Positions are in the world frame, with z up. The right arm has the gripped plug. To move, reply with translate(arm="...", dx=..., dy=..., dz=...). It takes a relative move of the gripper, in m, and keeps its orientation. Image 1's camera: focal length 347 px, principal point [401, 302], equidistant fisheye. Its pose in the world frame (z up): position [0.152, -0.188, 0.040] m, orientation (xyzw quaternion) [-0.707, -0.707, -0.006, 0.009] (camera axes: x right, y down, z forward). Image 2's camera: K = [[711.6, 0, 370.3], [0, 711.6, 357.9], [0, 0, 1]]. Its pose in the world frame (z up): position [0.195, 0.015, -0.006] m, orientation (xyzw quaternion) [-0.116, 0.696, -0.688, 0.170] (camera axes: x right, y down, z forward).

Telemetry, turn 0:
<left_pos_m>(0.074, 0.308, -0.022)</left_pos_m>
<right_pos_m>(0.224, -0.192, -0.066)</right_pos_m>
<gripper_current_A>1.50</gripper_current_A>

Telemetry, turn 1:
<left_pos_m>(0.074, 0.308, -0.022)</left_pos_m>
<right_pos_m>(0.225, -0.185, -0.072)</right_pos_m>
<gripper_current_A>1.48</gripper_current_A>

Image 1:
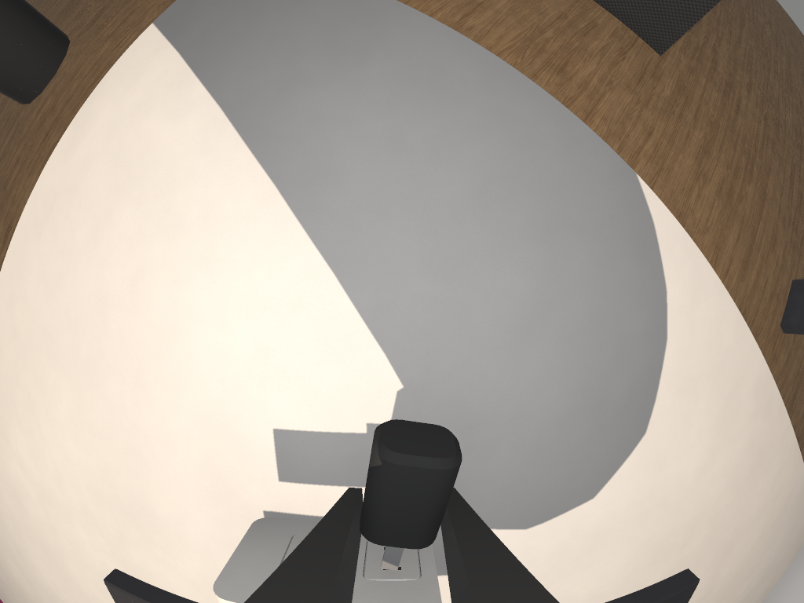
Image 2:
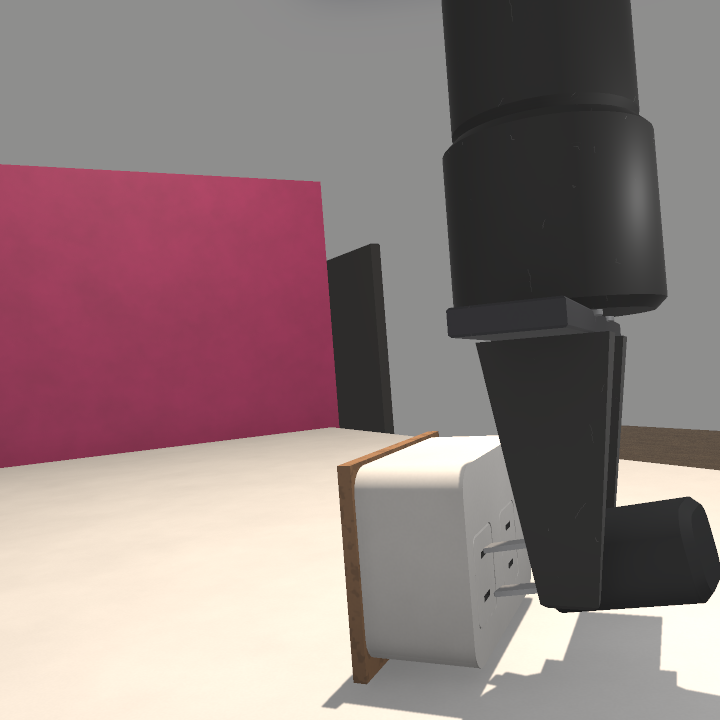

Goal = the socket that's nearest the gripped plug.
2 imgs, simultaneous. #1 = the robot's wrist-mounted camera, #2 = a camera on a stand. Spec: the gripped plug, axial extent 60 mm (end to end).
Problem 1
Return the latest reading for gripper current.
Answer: 1.48 A

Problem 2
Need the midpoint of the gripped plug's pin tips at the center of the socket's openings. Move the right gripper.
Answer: translate(arm="right", dx=0.002, dy=0.001, dz=-0.001)
